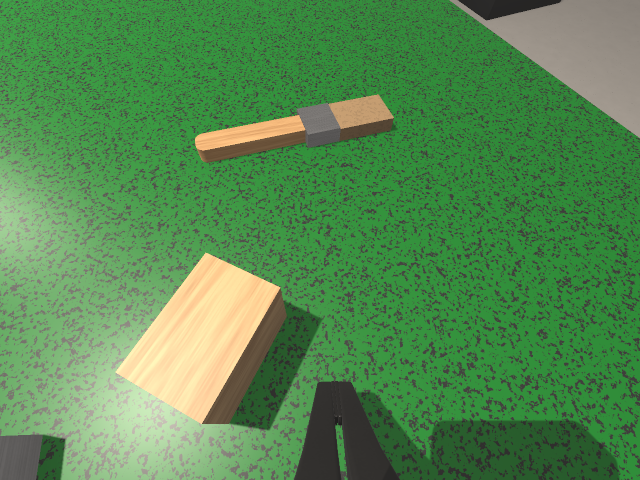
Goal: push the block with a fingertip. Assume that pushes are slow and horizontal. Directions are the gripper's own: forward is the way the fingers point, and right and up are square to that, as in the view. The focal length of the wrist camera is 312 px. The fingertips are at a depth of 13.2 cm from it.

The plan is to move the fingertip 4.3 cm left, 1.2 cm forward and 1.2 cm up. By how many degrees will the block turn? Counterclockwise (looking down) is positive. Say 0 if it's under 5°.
0

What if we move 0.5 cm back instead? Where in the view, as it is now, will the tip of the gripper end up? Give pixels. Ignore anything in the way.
(334, 392)

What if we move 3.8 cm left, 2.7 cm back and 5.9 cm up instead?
(216, 272)
